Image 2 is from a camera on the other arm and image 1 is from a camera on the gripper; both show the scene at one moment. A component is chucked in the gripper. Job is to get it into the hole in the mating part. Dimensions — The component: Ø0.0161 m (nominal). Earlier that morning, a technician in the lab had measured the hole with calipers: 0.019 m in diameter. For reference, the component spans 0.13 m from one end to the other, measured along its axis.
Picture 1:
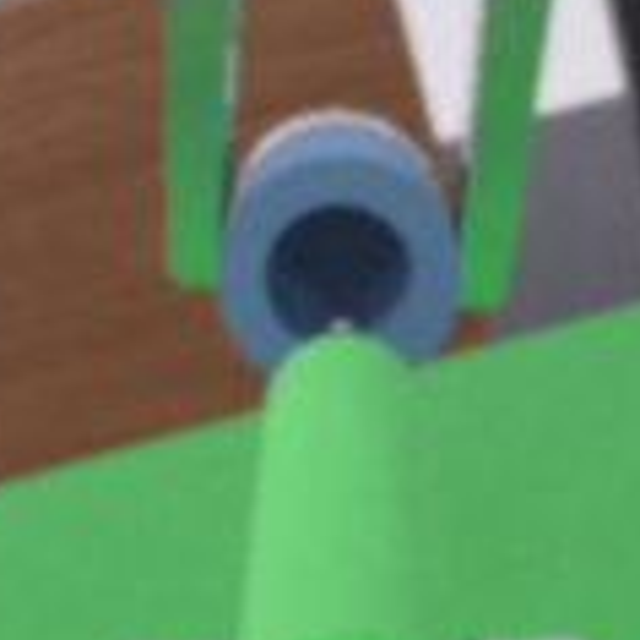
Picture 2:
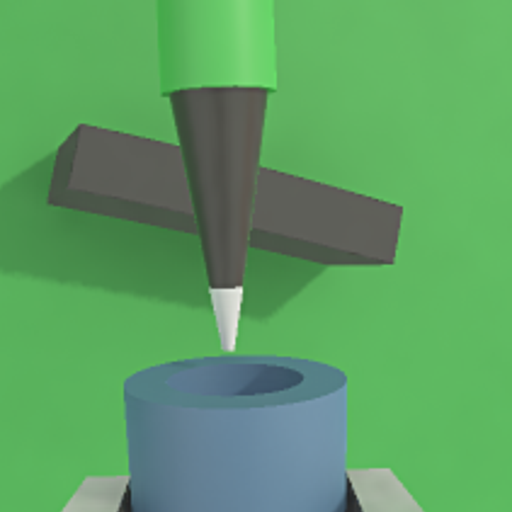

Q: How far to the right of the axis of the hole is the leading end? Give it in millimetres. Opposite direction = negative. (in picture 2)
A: -1
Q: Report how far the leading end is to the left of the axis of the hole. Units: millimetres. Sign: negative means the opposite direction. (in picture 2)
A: 1
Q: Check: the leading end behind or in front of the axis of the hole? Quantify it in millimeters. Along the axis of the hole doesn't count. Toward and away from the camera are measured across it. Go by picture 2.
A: Behind, 6 mm
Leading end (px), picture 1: (342, 328)
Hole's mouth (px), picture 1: (339, 277)
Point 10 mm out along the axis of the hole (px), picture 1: (339, 295)
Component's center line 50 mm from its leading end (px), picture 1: (345, 446)
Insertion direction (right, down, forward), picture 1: [0.03, -0.34, 0.94]
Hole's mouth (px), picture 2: (235, 378)
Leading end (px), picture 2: (228, 349)
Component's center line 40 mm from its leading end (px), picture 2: (217, 69)
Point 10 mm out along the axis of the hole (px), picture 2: (232, 306)
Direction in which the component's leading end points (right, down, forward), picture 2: [0.04, 0.96, 0.28]
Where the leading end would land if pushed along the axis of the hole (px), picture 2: (228, 369)
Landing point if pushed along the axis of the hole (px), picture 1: (342, 322)
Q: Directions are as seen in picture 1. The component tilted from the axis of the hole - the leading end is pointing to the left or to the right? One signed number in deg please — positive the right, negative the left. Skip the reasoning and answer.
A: 0.0
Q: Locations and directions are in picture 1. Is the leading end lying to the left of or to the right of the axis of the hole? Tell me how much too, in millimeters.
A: 0 mm
